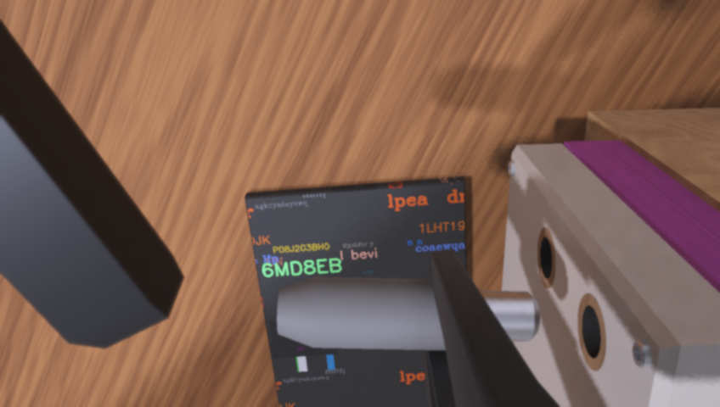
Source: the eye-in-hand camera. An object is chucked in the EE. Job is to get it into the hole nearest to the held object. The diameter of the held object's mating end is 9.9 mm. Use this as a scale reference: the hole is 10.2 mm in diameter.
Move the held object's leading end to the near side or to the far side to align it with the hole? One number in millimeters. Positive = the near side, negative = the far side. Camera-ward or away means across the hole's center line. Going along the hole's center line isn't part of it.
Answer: 3.2
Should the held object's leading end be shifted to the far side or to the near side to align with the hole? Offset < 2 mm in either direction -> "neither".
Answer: near side
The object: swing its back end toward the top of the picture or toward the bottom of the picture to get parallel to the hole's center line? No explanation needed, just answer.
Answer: down
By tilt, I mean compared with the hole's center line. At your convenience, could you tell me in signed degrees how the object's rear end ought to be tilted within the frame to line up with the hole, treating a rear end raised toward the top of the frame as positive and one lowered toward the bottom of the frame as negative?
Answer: -2°
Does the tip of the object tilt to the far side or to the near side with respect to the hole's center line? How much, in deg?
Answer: 2° to the far side
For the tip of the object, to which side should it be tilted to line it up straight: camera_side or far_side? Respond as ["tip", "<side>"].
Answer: ["tip", "camera_side"]
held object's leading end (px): [534, 316]
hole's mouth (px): [591, 331]
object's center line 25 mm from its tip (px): [410, 314]
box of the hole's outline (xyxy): [581, 305, 601, 358]
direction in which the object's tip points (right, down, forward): [1.00, 0.02, 0.01]
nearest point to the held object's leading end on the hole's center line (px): [540, 332]
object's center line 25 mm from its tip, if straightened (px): [409, 319]
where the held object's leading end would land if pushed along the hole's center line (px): [583, 315]
